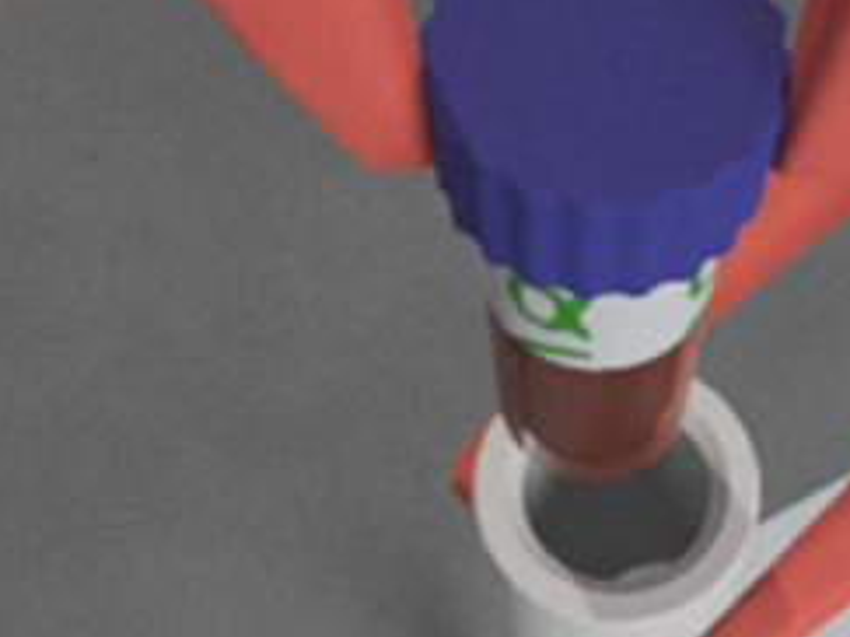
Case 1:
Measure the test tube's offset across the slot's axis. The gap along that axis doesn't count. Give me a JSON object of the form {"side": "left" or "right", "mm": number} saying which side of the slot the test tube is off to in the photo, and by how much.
{"side": "left", "mm": 3}
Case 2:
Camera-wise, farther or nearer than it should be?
Farther
